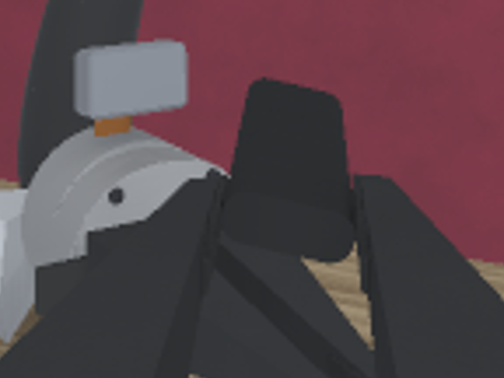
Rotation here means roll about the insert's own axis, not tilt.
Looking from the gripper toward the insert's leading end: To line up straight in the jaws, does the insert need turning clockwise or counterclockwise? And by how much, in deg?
13.8° counterclockwise
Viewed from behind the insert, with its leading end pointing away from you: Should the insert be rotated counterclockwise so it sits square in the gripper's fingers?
yes
